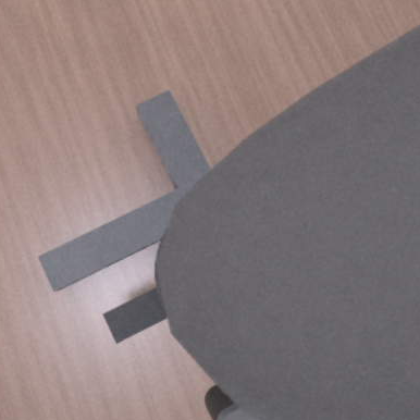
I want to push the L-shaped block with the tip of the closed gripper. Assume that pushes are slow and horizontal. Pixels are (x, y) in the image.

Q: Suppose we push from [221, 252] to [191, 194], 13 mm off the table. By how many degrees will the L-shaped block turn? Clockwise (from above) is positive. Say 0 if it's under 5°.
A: -18
